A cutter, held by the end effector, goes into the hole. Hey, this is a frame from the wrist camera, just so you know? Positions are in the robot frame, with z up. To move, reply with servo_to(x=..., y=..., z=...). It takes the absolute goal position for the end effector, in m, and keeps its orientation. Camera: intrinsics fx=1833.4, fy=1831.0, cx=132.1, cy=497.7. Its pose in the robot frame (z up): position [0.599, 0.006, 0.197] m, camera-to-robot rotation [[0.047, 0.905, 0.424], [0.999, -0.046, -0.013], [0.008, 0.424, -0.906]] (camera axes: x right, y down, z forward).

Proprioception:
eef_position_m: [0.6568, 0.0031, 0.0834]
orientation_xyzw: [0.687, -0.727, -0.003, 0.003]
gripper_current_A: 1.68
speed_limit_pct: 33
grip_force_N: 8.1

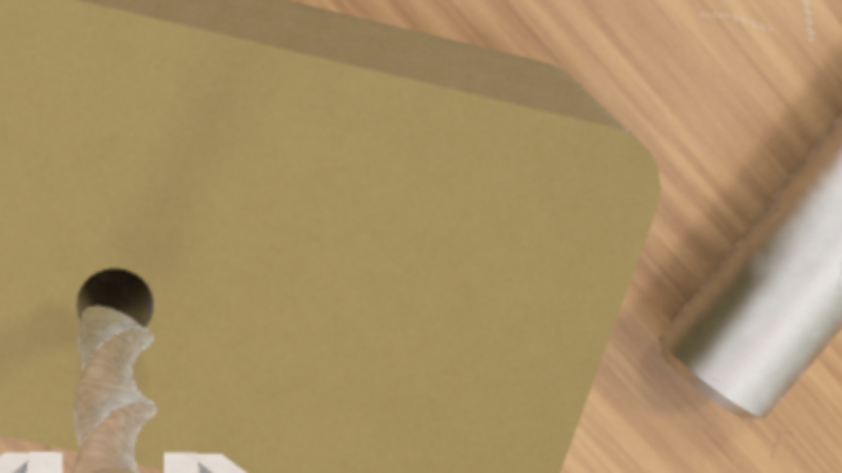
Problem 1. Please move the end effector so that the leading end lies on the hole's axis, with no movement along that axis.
servo_to(x=0.6568, y=0.0030, z=0.0834)

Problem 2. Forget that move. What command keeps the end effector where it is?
servo_to(x=0.6568, y=0.0031, z=0.0834)
